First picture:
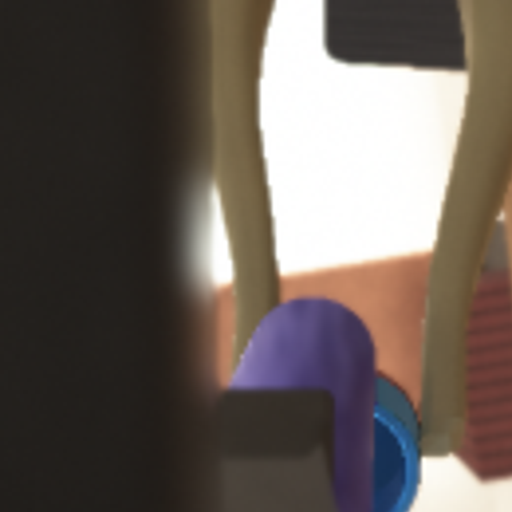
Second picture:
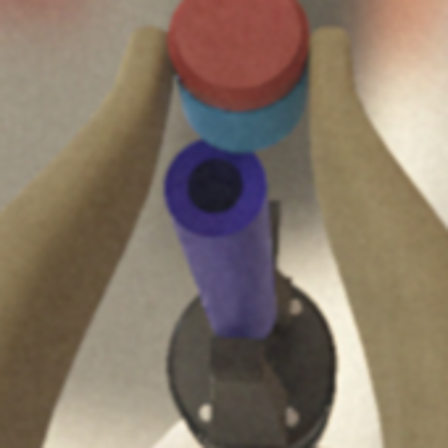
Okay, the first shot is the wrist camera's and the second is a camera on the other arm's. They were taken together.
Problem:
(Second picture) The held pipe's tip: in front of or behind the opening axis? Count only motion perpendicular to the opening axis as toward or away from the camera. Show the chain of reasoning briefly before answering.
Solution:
The second picture: tip at [215, 185], opening at [244, 92]
The first picture: tip at [312, 360], opening at [342, 471]
Let g be the gap along the axis, d the offset away from the second picture's camera, and s the offset to the right in the second picture
s ≈ -7.2 mm
In the second picture it looks 15.0 mm out along the axis: 0.39 g - 0.92 d - 0.05 s = 15.0
In the first picture it looks -14.5 mm out along the axis: 0.27 g + 0.96 d + 0.08 s = -14.5
Solving: g = 2.0 mm, d = -15.1 mm
Answer: In front
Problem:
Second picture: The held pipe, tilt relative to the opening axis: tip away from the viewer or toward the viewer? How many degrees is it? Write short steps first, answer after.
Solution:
Tip at [215, 185]
50 mm back along its center line: [231, 259]
If it were straight, that would be at [229, 259]
The difference has a component of 0.3 px toward the viewer
At about 4.74 px/mm, that's 0.3 / 4.74 = 0.1 mm
Its rear end leans asin(0.1 / 50) = 0° that way
Answer: 0 degrees
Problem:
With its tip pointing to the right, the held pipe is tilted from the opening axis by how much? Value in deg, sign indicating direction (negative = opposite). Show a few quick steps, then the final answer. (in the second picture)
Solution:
Tip at [215, 185]
50 mm back along its center line: [231, 259]
If it were straight, that would be at [229, 259]
The difference has a component of 1.1 px to the right
At about 4.72 px/mm, that's 1.1 / 4.72 = 0.2 mm
Its rear end leans asin(0.2 / 50) = 0° that way
Answer: 0
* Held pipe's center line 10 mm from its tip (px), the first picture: [308, 375]
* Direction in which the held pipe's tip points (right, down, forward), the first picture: [0.00, -0.20, 0.98]
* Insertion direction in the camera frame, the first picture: [0.00, -0.20, 0.98]
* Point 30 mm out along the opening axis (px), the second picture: [249, 151]
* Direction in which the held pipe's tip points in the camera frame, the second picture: [-0.02, -0.50, -0.87]
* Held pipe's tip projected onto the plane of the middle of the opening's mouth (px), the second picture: [214, 181]
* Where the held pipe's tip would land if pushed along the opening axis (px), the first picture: [313, 357]
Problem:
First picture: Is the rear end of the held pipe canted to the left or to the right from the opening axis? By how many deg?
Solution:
0 degrees
